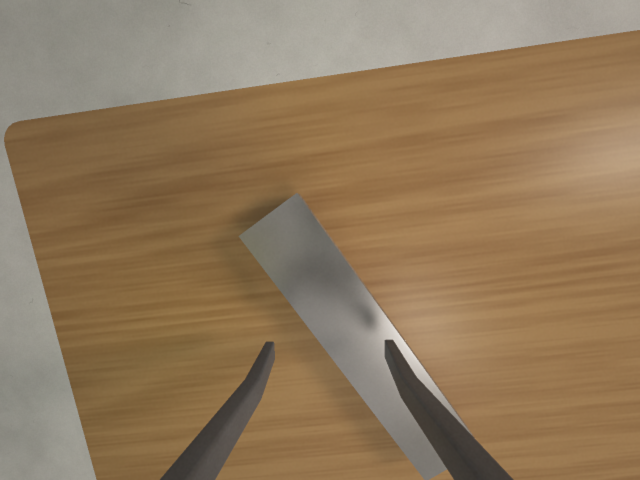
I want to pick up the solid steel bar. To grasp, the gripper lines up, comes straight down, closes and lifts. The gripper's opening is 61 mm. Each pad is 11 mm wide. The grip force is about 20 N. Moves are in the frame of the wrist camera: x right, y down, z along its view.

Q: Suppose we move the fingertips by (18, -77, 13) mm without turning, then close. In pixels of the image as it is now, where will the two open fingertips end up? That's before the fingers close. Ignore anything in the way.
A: (308, 214) and (408, 211)

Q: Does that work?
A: No
